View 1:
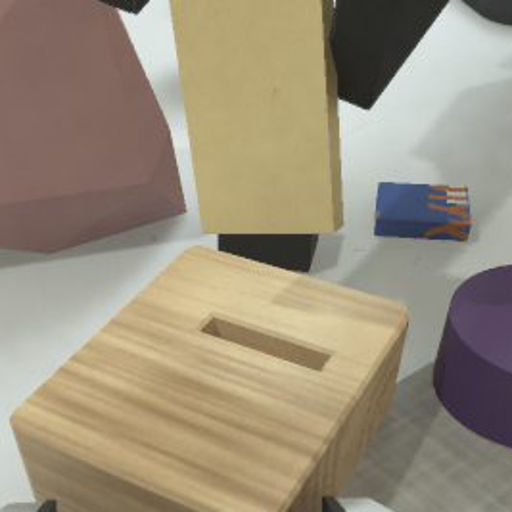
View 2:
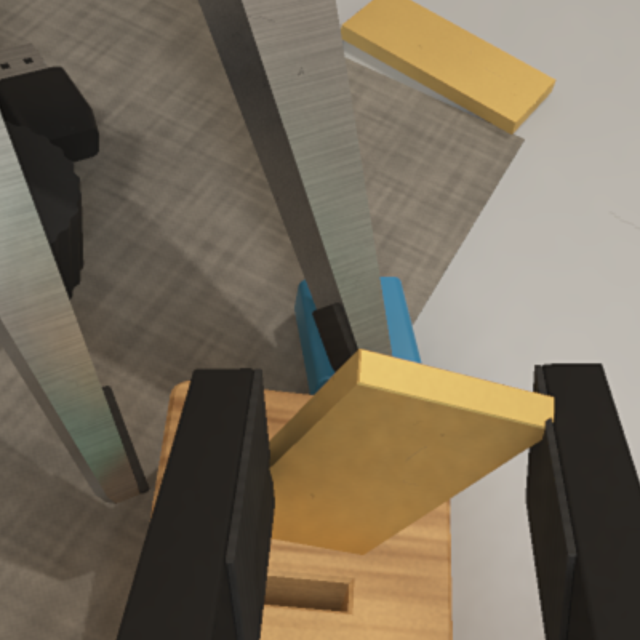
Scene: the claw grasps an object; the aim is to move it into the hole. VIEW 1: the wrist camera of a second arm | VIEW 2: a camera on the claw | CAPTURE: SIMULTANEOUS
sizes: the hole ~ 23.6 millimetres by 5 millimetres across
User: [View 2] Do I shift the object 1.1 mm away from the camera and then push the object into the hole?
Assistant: No. Swing the object's back end 15 degrees left and 10 degrees away from the camera, pivoting on its tip. Then make that move, and guide it straight in.
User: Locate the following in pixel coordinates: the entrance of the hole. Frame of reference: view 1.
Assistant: (264, 340)
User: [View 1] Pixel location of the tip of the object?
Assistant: (270, 230)
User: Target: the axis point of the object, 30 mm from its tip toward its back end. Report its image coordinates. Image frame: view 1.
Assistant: (249, 7)
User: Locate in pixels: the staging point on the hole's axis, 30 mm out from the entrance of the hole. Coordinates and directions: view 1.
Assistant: (269, 177)
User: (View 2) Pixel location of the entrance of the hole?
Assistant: (273, 588)
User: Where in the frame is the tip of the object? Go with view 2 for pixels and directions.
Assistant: (288, 528)
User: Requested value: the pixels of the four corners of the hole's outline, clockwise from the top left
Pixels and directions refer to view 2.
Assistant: (197, 566), (349, 581), (348, 610), (193, 596)
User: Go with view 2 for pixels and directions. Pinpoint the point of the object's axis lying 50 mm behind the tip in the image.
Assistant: (450, 398)
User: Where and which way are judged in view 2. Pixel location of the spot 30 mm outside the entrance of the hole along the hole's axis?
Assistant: (297, 487)
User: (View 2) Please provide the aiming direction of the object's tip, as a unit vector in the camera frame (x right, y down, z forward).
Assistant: [-0.43, 0.38, 0.82]
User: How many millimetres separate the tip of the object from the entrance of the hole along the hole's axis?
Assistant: 20.9 mm
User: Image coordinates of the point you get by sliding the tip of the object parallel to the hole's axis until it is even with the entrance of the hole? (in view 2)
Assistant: (273, 595)
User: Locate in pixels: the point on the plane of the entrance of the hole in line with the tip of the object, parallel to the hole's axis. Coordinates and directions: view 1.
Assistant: (266, 336)
